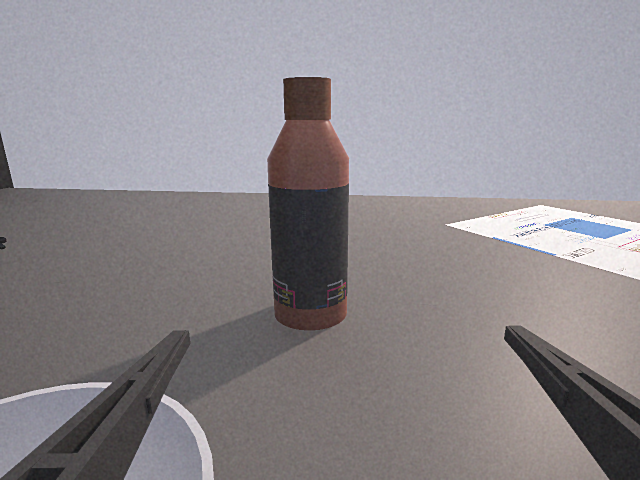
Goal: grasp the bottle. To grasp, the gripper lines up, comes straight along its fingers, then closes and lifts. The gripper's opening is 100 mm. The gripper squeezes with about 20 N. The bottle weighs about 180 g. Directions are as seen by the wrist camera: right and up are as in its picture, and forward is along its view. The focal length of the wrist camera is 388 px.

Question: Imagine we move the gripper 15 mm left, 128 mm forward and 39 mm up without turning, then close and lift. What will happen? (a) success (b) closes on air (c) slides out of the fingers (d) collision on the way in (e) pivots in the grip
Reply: a

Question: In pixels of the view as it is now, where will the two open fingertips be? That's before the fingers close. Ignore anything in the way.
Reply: (232, 227) and (386, 225)
